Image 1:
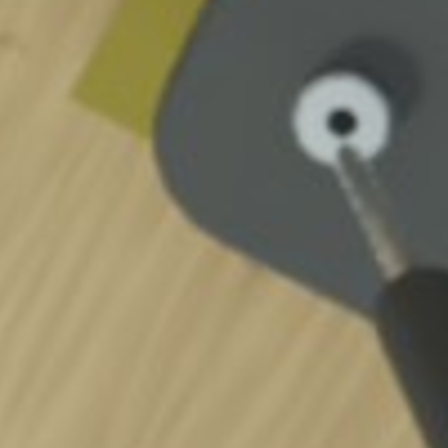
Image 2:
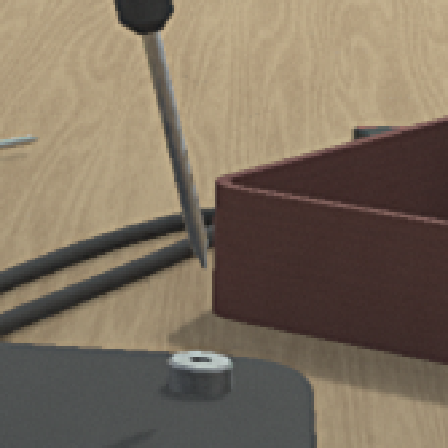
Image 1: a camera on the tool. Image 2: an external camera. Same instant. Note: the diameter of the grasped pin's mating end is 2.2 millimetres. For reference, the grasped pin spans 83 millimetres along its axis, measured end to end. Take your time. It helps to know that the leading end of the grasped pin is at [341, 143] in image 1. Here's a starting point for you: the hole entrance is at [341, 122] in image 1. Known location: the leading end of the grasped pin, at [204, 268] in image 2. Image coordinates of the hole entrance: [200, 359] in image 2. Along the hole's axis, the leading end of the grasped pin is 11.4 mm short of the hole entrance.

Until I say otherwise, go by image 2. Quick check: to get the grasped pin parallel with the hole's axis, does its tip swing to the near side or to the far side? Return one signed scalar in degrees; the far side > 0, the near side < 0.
-6
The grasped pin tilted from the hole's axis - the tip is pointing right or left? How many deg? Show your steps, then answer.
Tip at [204, 268]
30 mm back along its center line: [147, 21]
If it were straight, that would be at [210, 11]
The difference has a component of 62.4 px left
At about 8.78 px/mm, that's 62.4 / 8.78 = 7.1 mm
Its tail end leans asin(7.1 / 30) = 14° that way, so its tip points right
Answer: right, 14°
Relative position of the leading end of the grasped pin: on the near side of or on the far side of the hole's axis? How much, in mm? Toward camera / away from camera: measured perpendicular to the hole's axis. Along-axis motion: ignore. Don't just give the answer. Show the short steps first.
Image 2: tip at [204, 268], hole at [200, 359]
Image 1: tip at [341, 143], hole at [341, 122]
Let g be the gap along the axis, d the offset away from image 2's camera, and s the offset to the right in image 2
s ≈ 0.2 mm
In image 2 it looks 10.3 mm out along the axis: 0.97 g + 0.26 d = 10.3
In image 1 it looks 1.5 mm out along the axis: 0.34 g + 0.92 d - 0.2 s = 1.5
Solving: g = 11.3 mm, d = -2.5 mm
Answer: near side, 2.5 mm
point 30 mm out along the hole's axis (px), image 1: [301, 270]
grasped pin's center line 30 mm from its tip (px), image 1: [421, 309]
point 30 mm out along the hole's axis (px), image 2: [206, 105]
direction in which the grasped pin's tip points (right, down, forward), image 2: [0.23, 0.96, 0.12]
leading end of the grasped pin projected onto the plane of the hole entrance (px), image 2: [202, 365]
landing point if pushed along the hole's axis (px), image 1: [355, 93]
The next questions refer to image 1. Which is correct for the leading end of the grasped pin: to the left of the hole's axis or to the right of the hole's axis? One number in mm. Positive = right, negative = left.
+0.4
